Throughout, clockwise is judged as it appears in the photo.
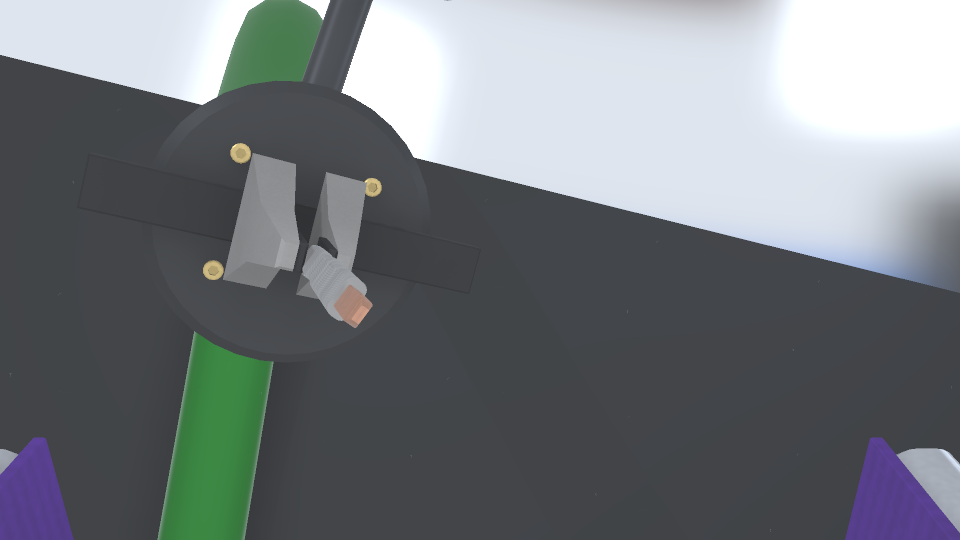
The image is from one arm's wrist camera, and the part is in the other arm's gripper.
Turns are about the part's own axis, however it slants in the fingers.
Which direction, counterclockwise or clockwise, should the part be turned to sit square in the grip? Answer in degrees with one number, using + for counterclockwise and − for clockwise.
+23.4

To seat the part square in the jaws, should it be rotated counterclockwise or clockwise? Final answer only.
counterclockwise
